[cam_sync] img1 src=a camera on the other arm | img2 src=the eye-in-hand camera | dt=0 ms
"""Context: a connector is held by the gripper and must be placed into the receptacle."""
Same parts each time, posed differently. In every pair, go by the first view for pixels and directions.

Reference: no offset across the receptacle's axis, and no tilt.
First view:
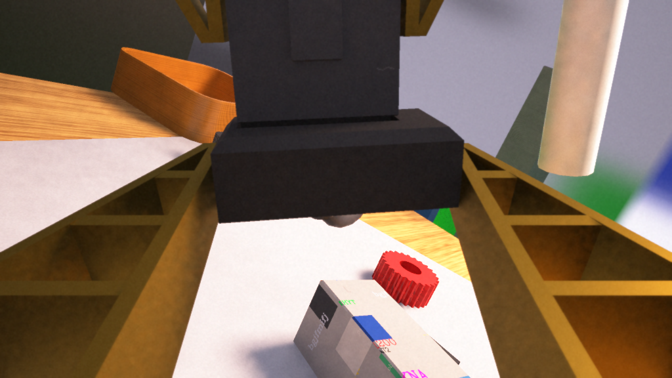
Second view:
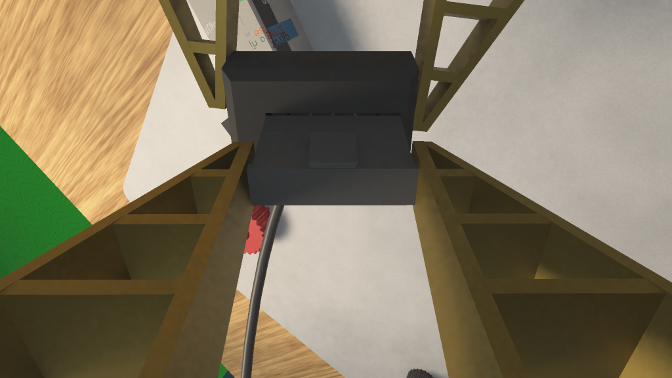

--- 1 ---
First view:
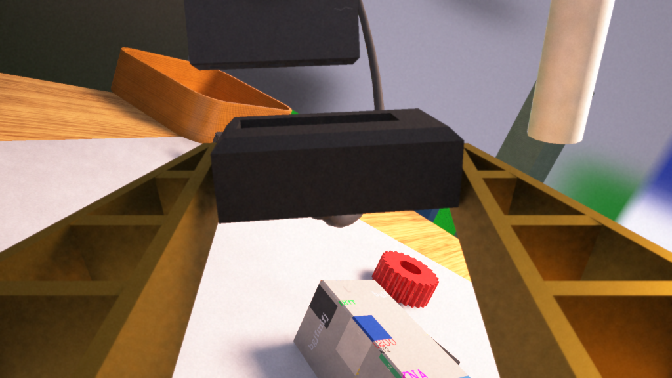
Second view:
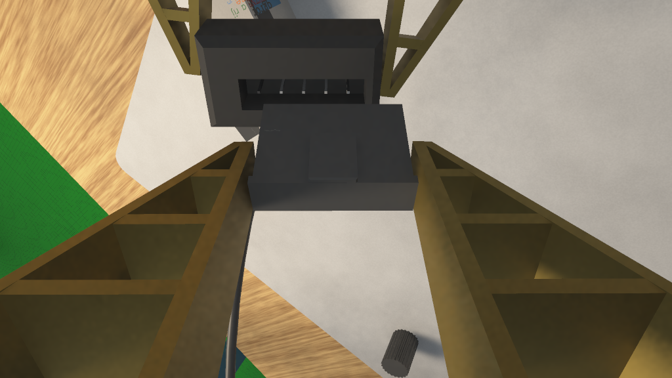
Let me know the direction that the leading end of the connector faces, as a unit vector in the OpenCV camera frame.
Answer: [0.05, 0.99, 0.14]
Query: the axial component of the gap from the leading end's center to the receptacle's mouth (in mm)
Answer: 11.7 mm

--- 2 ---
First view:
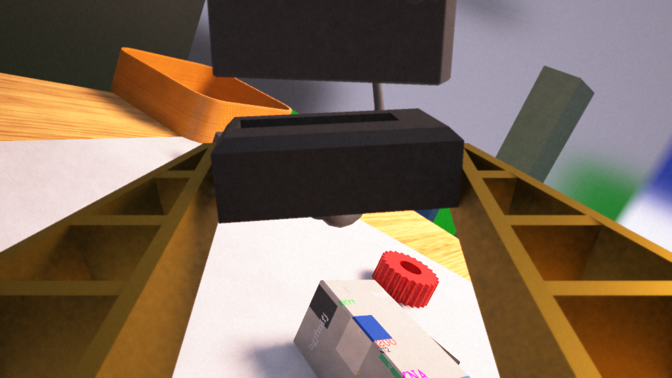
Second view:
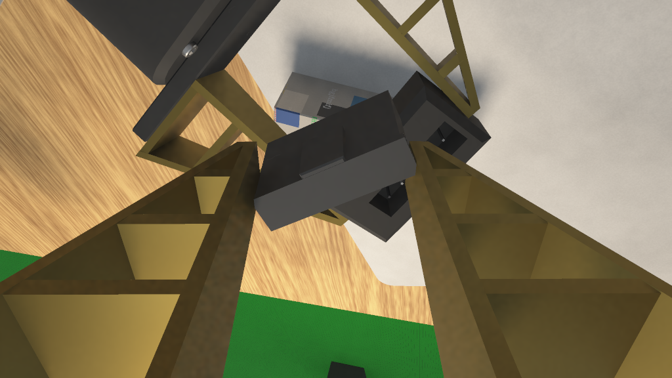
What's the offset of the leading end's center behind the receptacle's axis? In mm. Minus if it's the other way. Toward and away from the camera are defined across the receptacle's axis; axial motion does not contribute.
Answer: -30.7
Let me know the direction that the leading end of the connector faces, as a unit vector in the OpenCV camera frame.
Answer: [0.00, 0.95, 0.31]
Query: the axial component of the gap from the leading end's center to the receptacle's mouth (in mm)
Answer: 11.8 mm

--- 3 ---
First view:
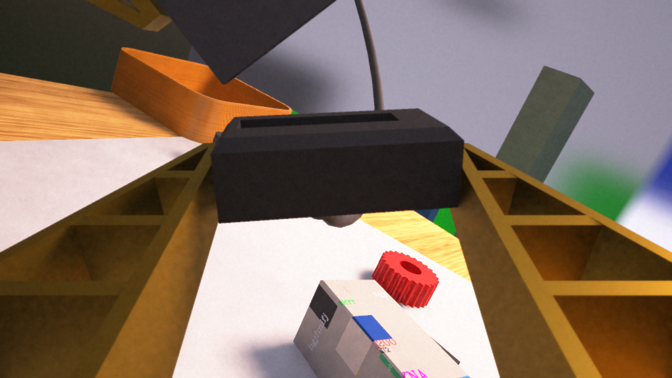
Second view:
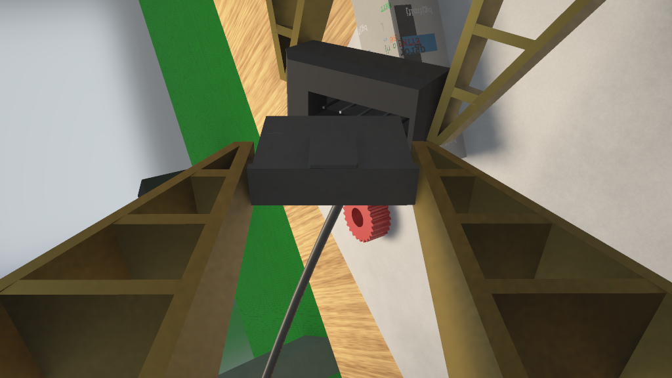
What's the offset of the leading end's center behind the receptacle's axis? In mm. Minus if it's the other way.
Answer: -4.0
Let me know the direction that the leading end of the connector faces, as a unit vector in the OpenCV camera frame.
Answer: [0.58, 0.76, 0.30]
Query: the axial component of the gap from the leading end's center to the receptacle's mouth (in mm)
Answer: 17.9 mm
